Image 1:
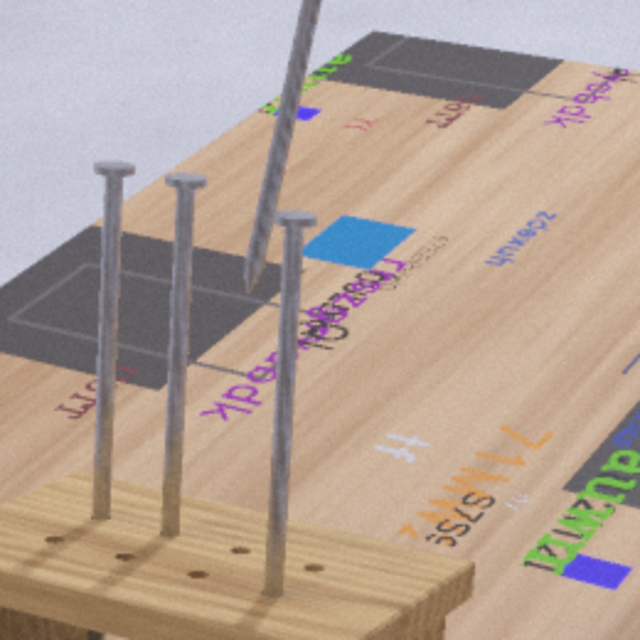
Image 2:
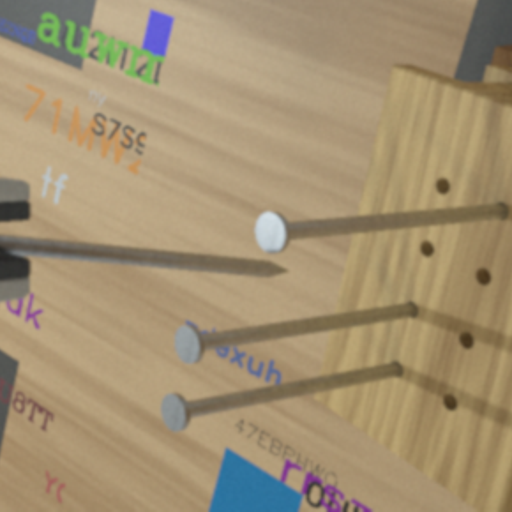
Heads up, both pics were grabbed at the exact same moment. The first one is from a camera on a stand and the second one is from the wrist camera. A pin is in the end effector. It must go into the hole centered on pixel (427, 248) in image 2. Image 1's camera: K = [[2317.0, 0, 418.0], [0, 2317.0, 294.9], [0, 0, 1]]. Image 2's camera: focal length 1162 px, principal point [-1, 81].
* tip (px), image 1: [247, 294]
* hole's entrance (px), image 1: [240, 550]
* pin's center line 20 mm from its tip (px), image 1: [283, 133]
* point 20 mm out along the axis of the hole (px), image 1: [249, 398]
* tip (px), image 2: [287, 270]
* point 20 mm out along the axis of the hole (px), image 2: [337, 259]
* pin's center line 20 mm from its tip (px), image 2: [171, 259]
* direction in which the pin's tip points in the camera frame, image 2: [0.87, 0.15, 0.47]
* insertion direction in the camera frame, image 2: [0.85, 0.00, 0.52]
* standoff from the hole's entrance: 34.1 mm
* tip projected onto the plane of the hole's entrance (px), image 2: [448, 251]
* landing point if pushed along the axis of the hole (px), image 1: [233, 561]
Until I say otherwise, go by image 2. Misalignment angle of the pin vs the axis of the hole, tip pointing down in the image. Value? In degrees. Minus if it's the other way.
9
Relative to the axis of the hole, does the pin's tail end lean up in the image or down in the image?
up
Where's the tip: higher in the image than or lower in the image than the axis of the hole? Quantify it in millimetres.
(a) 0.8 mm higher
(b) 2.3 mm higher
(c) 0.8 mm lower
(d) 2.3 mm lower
c
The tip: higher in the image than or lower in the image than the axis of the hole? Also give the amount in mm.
0.8 mm lower
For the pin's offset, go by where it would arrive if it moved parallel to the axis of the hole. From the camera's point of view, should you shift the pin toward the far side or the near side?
The far side
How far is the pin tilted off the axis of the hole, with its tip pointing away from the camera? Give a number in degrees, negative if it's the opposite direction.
-1
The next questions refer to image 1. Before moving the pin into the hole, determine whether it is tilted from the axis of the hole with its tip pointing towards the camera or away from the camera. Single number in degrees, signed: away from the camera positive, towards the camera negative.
-1
